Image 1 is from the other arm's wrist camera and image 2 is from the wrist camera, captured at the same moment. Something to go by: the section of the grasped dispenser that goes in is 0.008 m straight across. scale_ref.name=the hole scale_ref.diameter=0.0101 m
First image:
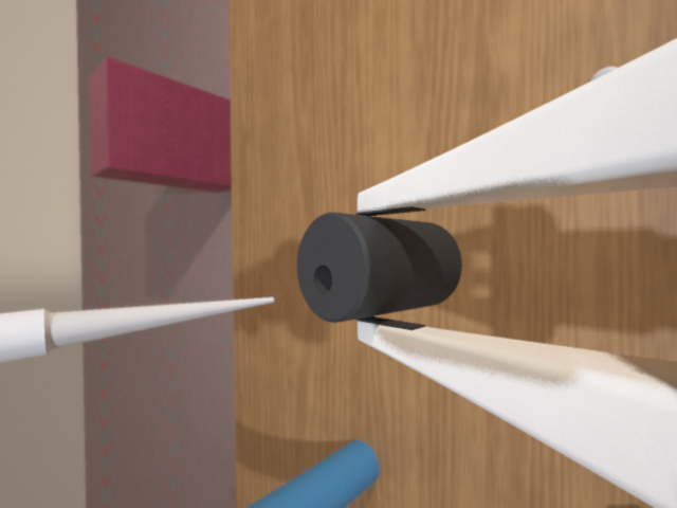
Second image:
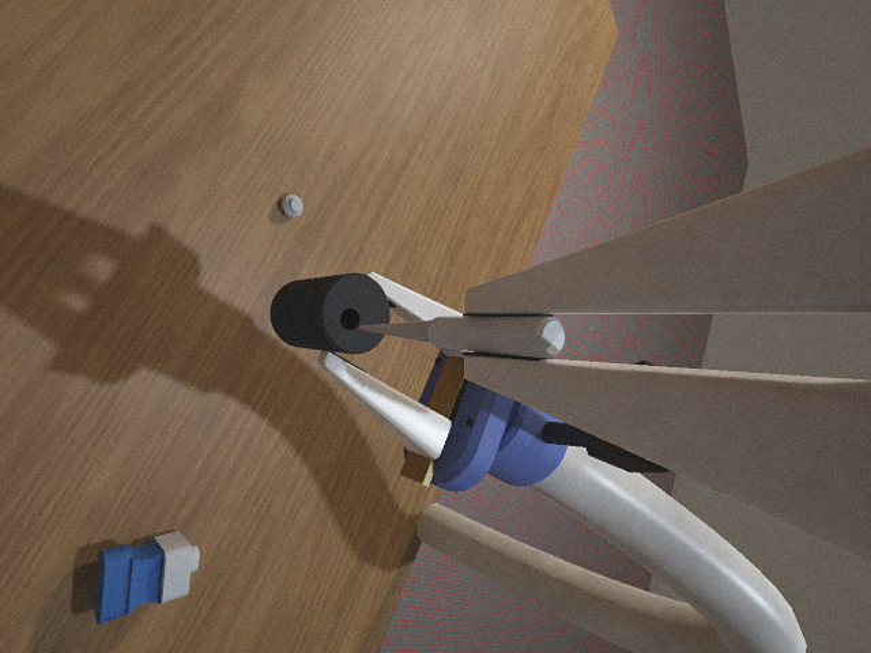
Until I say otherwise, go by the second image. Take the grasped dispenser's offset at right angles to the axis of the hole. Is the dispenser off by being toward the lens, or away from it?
Toward the lens, 6 mm.

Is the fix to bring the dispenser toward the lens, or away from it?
Away from the lens, 6 mm.
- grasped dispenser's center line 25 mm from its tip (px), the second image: (391, 329)
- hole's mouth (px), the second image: (350, 319)

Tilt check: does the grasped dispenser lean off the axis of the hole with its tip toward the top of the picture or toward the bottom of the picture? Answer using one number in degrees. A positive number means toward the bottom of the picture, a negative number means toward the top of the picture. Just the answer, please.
-0.2
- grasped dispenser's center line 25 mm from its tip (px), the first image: (190, 311)

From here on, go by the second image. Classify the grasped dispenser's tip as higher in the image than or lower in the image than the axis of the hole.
lower
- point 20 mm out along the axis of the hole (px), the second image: (375, 319)
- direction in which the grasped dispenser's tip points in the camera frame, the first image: [0.79, -0.05, 0.61]
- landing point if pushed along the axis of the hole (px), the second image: (339, 326)

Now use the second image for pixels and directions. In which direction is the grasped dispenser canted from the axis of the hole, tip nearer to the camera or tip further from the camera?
further
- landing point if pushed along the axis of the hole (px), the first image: (316, 295)
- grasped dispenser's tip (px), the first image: (272, 299)
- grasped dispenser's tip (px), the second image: (360, 327)
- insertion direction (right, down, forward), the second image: [-0.66, -0.02, 0.75]
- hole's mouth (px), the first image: (322, 279)
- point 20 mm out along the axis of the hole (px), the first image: (272, 282)
